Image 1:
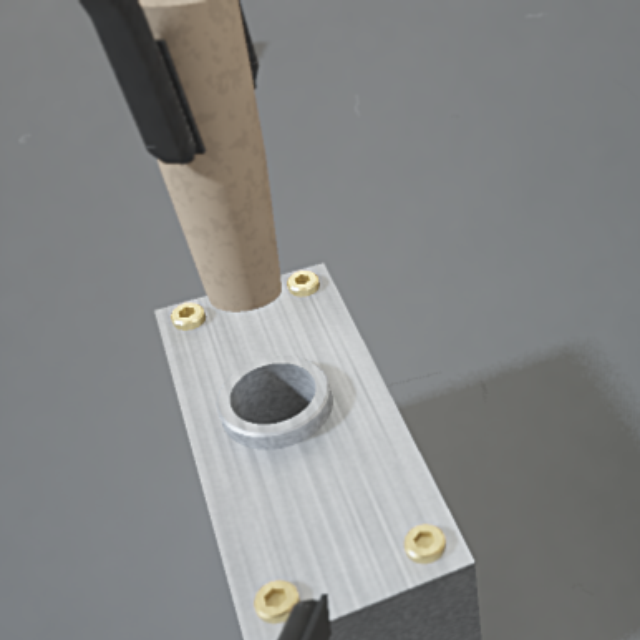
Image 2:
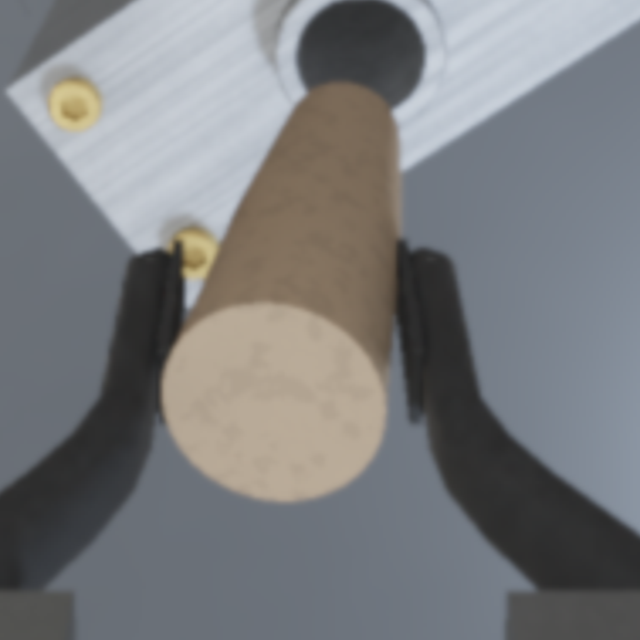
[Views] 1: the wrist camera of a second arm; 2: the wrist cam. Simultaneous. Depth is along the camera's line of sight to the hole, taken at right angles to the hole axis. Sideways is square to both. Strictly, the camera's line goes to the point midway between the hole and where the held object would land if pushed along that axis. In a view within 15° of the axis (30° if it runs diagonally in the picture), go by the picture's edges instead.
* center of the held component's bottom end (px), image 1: (245, 292)
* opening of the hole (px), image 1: (273, 392)
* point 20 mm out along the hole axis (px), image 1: (242, 299)
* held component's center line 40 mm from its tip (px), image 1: (176, 8)
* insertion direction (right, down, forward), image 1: [0.01, 0.68, 0.74]
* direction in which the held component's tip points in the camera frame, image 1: [0.00, 0.77, 0.63]
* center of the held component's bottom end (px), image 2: (342, 136)
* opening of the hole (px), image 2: (360, 57)
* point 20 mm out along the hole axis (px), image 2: (370, 131)
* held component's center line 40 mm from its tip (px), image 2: (277, 385)
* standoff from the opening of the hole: 19 mm
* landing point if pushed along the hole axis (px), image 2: (336, 65)
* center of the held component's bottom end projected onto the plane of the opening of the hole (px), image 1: (273, 381)
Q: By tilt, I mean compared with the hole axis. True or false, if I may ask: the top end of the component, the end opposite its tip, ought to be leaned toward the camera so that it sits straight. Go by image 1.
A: True
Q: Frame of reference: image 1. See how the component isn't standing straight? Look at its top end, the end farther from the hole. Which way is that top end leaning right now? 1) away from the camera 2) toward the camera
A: 1
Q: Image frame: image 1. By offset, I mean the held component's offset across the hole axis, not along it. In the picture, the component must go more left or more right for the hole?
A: More left
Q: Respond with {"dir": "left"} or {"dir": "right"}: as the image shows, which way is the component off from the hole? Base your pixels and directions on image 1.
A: {"dir": "right"}
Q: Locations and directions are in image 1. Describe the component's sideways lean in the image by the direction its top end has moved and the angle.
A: Right, 3°
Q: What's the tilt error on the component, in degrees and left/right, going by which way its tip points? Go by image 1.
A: 3° left
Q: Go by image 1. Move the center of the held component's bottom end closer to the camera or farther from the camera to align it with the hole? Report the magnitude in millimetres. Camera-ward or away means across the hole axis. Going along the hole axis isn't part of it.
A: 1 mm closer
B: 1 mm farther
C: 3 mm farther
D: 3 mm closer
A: D
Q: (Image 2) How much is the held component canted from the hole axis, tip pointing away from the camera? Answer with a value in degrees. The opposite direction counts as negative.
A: 0
